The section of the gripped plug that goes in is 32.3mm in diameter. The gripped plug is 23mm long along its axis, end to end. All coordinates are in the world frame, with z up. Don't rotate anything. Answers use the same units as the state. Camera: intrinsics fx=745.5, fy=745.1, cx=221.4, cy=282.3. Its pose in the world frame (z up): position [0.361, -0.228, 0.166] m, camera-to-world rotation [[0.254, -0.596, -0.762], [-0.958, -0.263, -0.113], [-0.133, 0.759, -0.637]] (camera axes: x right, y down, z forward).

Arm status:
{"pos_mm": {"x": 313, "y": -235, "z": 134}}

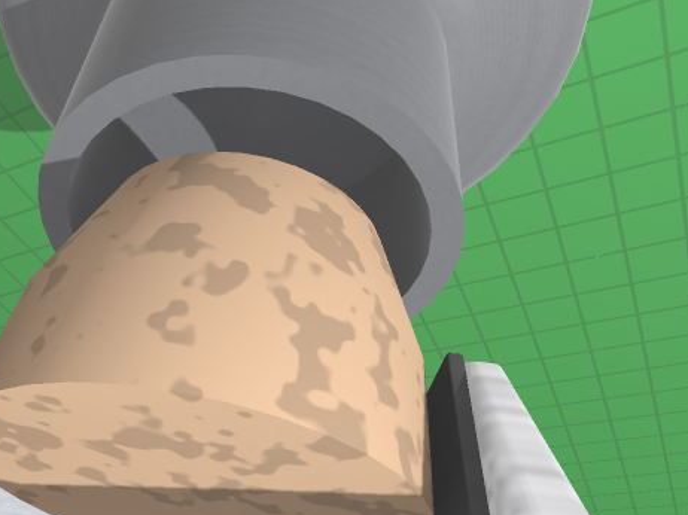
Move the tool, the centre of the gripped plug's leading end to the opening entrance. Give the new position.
{"x": 312, "y": -235, "z": 131}
